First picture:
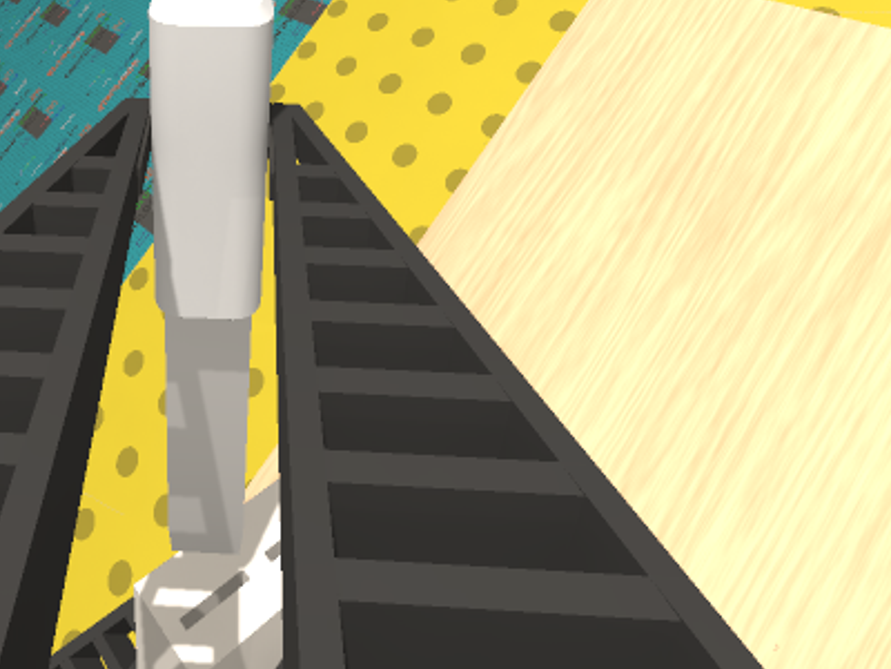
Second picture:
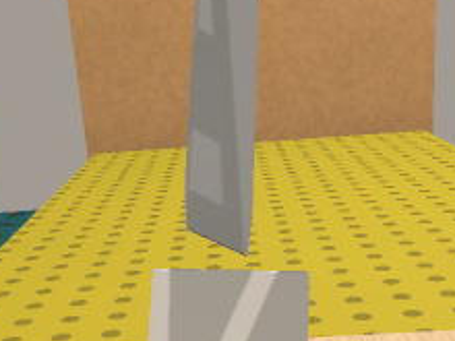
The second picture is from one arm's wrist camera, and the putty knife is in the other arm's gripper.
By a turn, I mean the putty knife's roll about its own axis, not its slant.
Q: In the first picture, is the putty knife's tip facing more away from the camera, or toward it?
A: away
